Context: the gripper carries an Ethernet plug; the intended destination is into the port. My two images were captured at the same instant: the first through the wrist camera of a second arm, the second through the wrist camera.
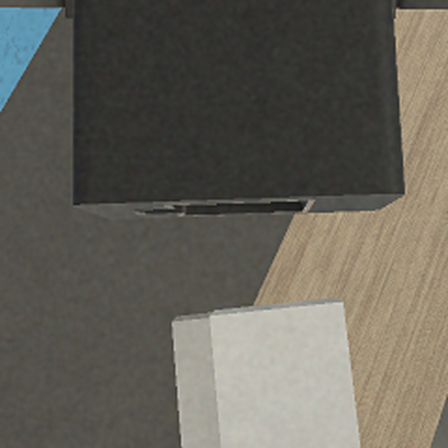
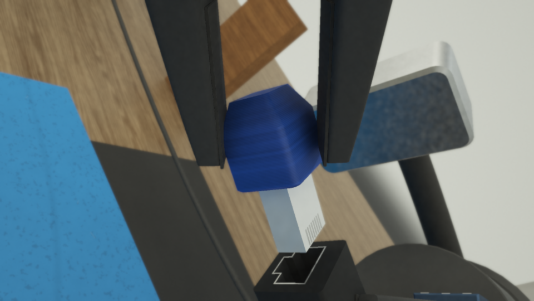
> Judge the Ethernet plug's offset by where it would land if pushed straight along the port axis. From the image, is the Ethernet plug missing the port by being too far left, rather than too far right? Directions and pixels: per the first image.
No
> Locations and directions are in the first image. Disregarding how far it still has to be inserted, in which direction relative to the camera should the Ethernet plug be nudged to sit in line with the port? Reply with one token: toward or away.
away
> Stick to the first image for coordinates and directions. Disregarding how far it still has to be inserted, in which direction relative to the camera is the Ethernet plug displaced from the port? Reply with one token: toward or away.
toward
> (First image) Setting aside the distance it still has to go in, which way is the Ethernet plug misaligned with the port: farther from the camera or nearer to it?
Nearer
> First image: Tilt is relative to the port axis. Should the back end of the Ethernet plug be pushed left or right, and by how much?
Left, 4°
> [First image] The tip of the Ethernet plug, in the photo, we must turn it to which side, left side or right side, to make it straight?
right
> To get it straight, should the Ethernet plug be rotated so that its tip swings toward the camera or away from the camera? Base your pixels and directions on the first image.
Toward the camera
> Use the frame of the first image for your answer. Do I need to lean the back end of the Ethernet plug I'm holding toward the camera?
No.
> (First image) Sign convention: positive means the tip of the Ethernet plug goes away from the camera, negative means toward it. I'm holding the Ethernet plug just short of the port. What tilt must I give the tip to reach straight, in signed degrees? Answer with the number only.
-3
